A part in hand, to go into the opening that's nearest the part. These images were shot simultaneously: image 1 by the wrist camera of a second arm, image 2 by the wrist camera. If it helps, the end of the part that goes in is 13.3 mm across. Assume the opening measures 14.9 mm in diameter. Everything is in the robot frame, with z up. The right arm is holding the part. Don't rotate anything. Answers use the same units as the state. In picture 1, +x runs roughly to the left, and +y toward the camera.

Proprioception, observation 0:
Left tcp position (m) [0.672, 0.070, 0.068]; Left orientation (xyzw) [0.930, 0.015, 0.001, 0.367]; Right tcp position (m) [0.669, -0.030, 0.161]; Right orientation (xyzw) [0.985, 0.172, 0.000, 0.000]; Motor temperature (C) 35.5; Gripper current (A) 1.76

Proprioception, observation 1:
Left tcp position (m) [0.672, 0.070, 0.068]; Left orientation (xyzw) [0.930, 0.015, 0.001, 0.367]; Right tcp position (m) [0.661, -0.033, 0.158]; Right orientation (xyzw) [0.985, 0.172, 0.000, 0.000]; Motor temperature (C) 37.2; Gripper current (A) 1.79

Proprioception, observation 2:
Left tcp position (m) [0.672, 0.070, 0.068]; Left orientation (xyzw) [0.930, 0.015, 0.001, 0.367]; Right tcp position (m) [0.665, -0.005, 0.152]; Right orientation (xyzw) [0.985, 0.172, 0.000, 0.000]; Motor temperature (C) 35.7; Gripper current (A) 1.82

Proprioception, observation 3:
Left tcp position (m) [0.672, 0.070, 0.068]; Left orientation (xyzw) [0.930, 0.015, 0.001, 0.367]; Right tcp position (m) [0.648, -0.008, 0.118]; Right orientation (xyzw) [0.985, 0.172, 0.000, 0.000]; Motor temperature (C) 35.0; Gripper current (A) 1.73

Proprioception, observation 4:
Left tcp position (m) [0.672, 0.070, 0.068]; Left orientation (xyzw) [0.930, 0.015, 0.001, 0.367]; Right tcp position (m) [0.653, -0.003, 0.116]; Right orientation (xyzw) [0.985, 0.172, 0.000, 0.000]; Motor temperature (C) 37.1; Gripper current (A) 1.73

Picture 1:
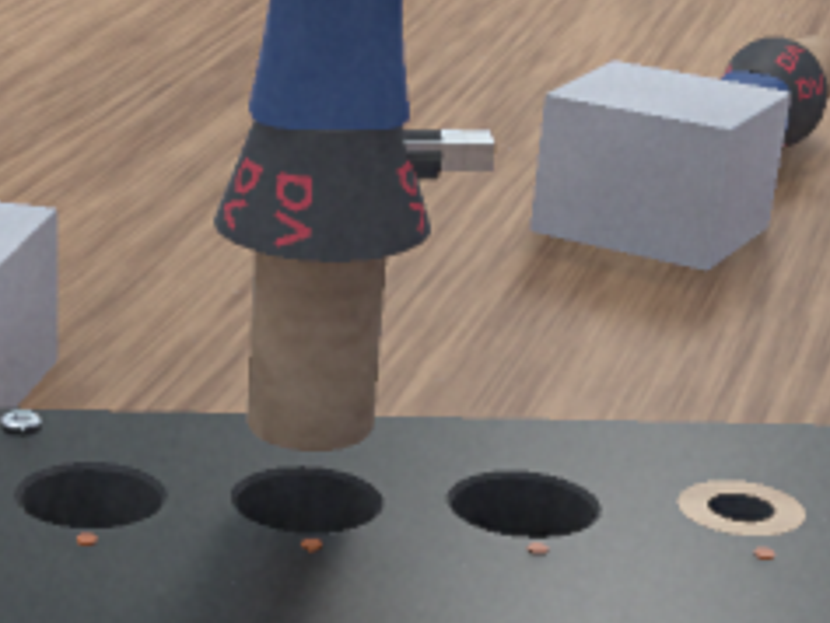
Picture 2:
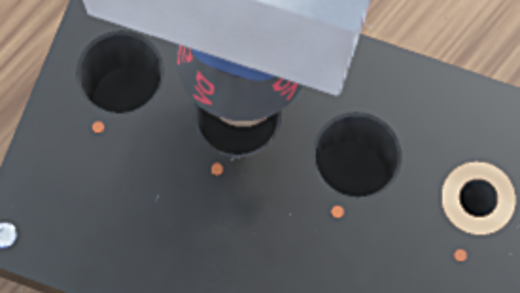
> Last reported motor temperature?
37.1 C
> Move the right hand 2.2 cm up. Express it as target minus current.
[0.000, 0.000, 0.022]
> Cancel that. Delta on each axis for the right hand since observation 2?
[-0.012, 0.002, -0.036]
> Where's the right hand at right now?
[0.653, -0.003, 0.116]
